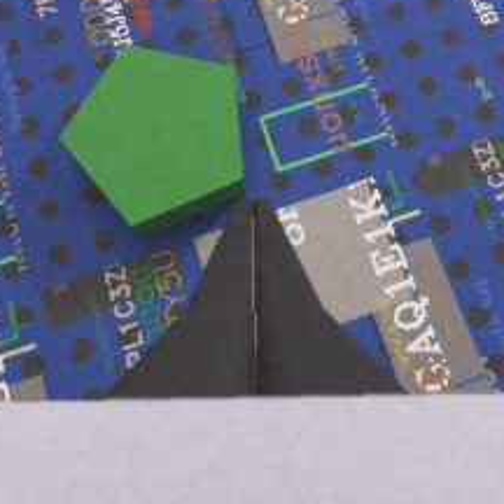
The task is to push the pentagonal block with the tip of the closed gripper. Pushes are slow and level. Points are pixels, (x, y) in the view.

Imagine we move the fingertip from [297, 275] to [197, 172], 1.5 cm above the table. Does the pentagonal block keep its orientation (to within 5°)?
Yes
